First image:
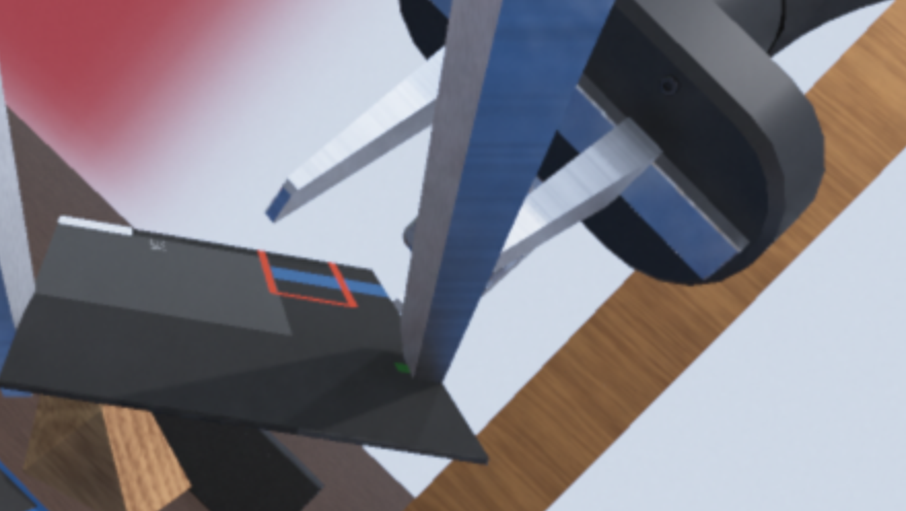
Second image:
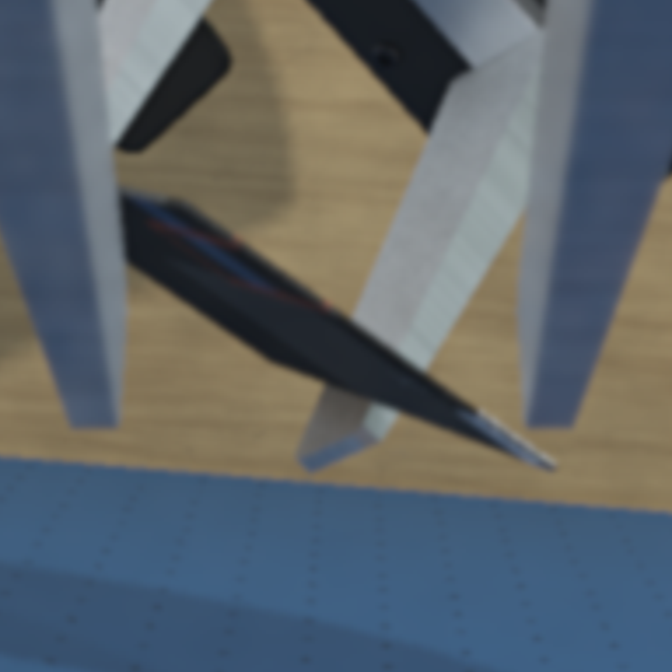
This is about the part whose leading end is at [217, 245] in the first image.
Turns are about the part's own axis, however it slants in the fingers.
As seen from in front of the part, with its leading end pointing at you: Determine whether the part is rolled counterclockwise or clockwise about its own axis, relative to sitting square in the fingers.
Counterclockwise
